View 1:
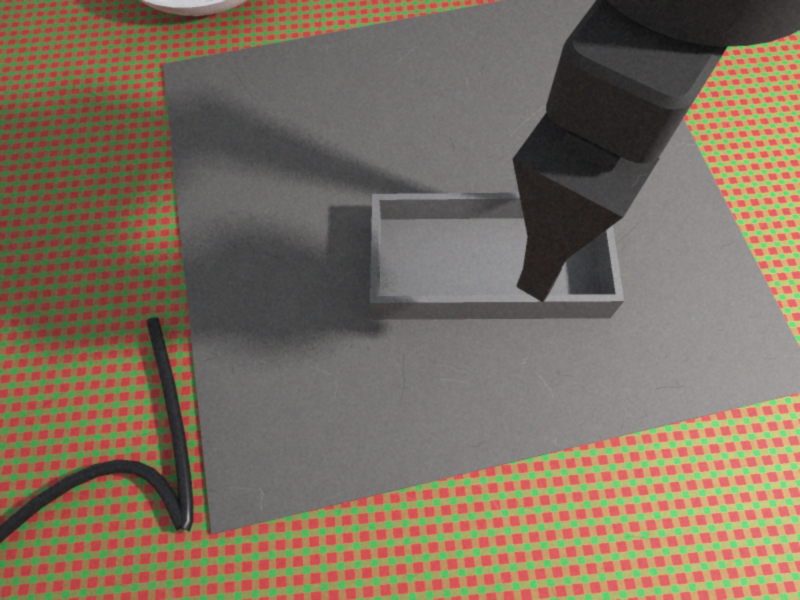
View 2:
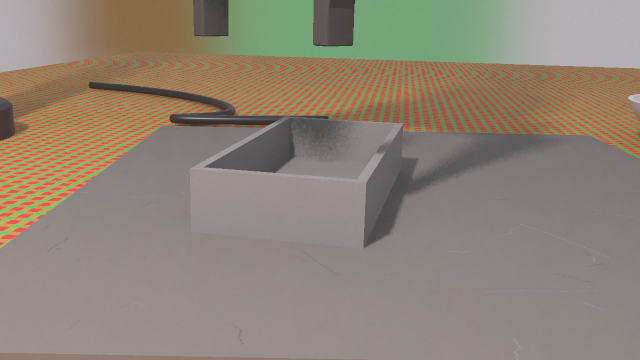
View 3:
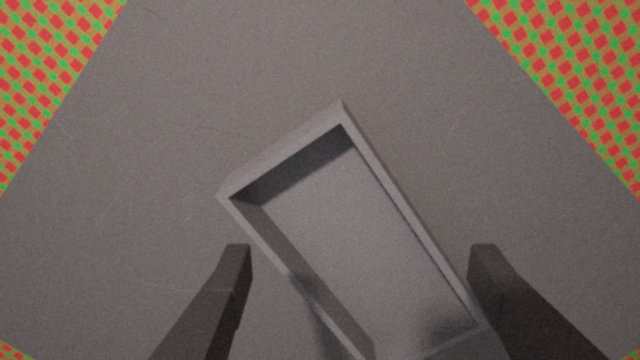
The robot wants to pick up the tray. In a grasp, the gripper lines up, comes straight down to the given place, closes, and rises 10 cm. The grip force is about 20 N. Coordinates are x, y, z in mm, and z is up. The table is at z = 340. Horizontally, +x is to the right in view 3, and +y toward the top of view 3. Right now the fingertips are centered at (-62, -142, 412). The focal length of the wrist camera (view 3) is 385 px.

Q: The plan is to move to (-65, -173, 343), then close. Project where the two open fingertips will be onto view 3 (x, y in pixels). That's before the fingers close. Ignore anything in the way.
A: (274, 234) and (408, 234)

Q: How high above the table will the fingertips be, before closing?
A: 3 mm

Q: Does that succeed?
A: No.

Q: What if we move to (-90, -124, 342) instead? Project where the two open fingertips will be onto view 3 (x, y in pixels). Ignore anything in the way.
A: (217, 144) and (364, 143)

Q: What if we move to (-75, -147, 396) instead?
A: (227, 245) and (416, 245)
